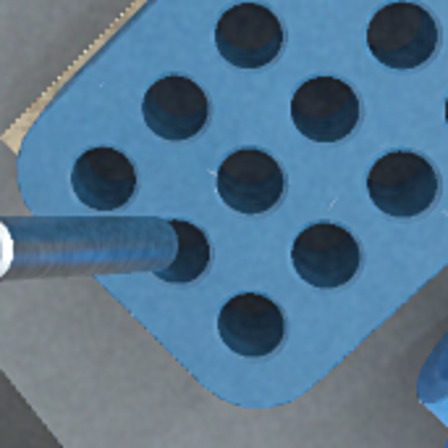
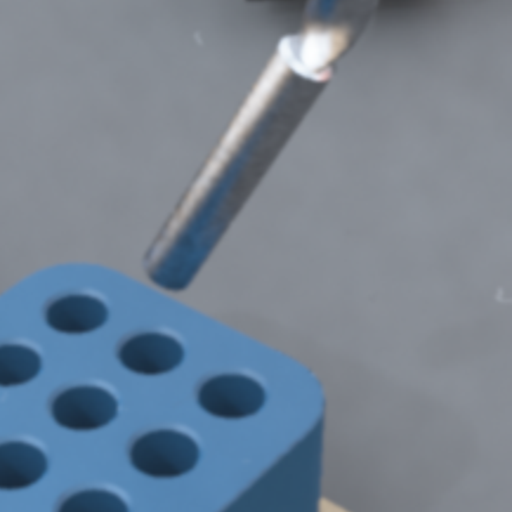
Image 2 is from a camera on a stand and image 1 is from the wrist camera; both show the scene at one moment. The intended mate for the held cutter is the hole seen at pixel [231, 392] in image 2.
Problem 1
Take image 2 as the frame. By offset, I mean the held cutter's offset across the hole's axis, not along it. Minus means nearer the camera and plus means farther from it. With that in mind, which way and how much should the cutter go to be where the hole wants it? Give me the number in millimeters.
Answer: -4 mm
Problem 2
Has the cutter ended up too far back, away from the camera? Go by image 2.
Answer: Yes
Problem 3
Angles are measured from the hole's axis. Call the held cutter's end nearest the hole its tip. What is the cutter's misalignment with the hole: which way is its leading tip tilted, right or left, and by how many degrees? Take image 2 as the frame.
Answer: Left, 25 degrees
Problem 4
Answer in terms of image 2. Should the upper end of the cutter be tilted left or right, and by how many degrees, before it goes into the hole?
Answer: Left, 25 degrees
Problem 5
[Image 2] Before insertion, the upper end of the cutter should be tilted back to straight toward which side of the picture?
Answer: Left
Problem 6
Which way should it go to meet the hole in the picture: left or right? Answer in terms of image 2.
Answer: Right
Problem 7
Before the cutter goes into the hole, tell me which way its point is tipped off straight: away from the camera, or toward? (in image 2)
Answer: Away
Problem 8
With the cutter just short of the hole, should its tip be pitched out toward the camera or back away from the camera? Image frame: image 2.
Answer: Out toward the camera
